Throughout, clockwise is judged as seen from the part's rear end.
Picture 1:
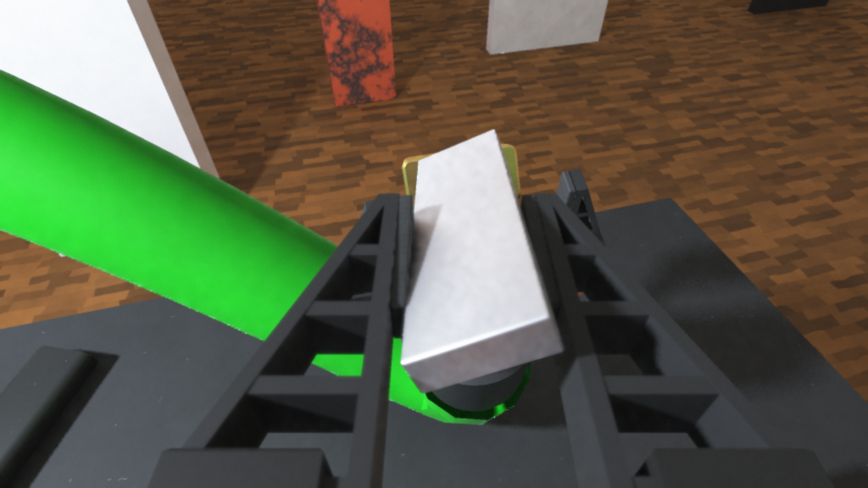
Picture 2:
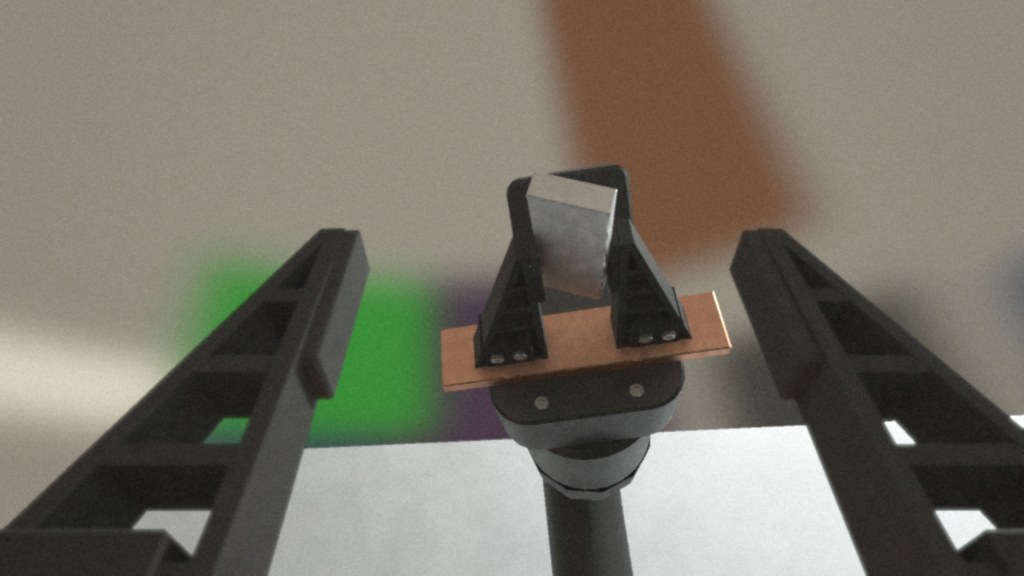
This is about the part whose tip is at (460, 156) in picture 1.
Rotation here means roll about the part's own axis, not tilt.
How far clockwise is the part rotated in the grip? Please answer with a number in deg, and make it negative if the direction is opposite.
-24

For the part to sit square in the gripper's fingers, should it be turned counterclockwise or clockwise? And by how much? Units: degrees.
clockwise, 24 degrees
